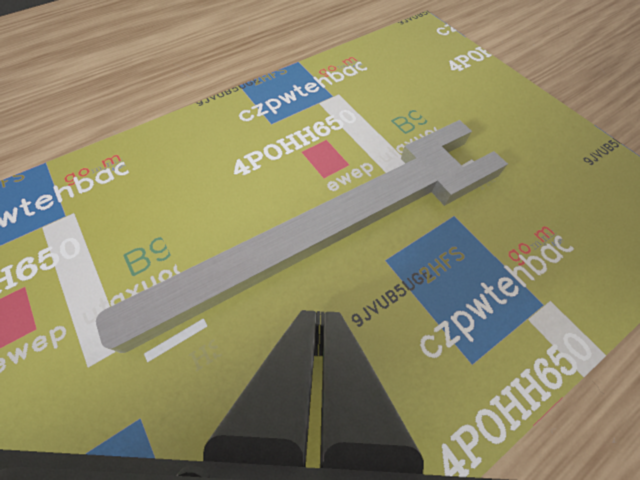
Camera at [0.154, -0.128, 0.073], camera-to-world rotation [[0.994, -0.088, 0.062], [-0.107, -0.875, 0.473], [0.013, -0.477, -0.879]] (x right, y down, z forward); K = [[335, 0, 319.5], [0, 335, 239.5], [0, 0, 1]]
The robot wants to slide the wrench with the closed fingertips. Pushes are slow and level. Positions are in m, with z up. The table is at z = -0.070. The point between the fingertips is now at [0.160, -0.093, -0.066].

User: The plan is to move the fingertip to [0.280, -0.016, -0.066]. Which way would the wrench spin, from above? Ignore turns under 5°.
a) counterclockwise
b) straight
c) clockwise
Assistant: b

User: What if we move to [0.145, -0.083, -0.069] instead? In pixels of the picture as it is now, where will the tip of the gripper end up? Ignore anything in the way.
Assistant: [283, 307]
